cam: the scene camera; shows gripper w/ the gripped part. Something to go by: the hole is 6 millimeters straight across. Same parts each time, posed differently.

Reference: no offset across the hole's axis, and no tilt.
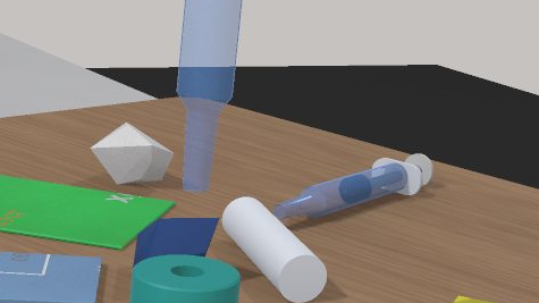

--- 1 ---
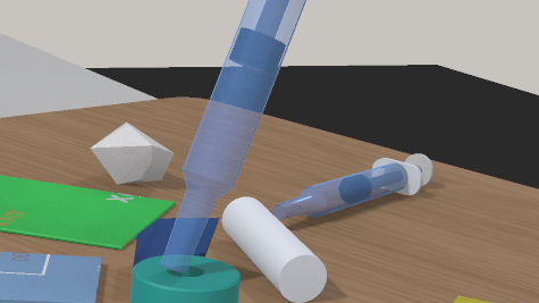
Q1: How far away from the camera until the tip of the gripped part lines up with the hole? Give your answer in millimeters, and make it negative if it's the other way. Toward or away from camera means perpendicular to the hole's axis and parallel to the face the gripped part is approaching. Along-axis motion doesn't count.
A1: 2

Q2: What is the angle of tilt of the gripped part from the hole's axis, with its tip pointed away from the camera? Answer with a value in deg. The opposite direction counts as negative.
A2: -14.1

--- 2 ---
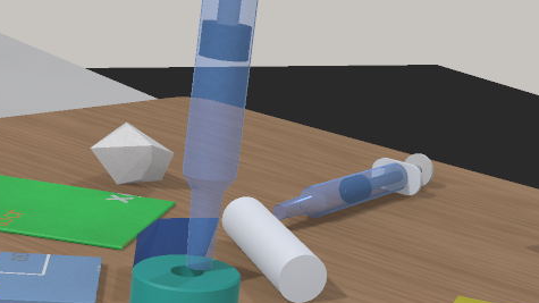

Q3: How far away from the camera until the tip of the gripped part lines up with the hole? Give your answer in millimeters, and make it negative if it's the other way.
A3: -2

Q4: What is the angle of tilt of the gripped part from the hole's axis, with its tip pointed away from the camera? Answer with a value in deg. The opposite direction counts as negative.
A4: -2.4

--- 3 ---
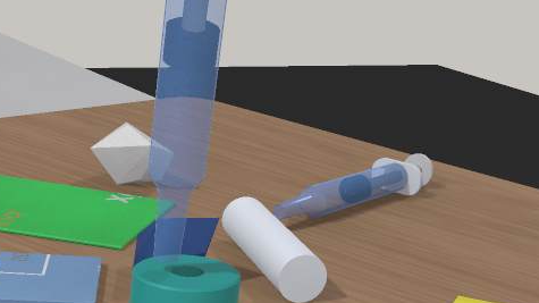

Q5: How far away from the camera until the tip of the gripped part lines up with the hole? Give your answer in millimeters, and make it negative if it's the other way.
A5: 0

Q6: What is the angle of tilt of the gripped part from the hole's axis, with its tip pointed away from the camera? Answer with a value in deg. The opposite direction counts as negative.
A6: 14.1

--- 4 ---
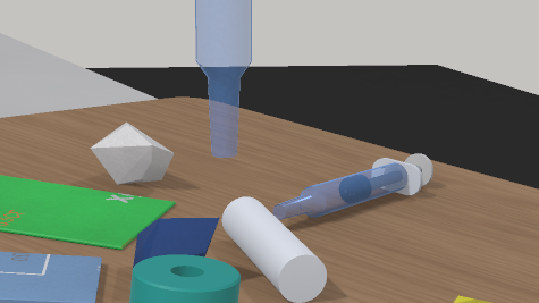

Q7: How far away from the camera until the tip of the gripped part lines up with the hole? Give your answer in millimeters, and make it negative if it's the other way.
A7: -3

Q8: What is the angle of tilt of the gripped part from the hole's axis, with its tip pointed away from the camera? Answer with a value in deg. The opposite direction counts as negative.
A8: 4.8

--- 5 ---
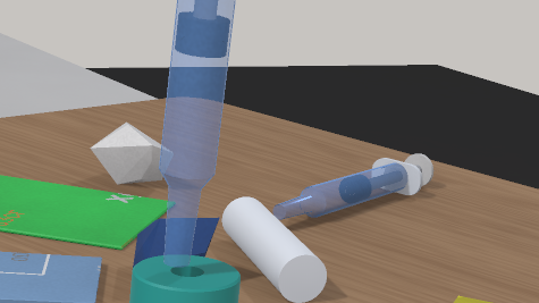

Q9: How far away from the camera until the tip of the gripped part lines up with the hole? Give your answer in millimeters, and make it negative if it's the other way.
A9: 1

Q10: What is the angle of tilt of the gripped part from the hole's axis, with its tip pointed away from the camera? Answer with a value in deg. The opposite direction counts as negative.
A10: 2.5

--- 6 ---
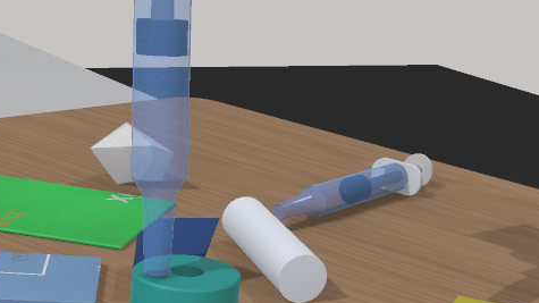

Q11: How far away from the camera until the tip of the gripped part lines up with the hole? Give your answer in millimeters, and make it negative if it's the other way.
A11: 3

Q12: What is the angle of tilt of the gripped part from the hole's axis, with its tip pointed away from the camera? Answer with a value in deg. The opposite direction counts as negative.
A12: -5.6

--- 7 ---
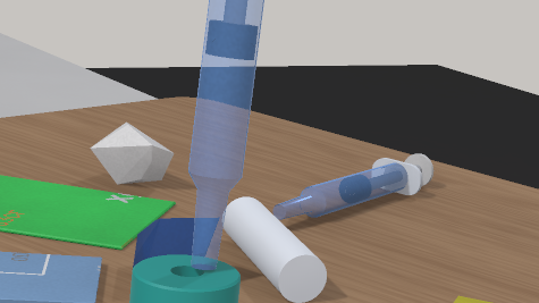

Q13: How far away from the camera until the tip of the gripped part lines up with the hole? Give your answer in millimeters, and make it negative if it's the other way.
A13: -2

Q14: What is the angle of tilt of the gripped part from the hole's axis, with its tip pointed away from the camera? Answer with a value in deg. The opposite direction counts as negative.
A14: -5.9
